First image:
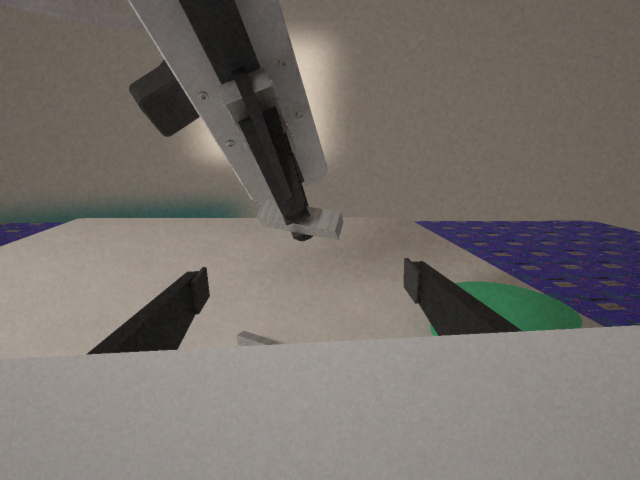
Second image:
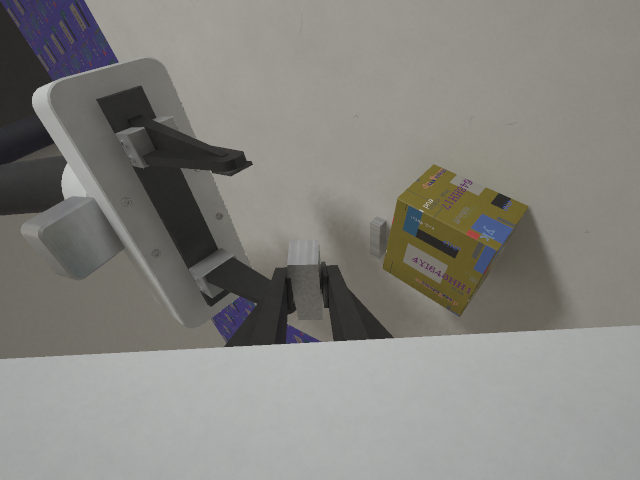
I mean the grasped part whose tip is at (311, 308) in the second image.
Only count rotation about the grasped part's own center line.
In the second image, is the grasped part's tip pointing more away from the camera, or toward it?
away
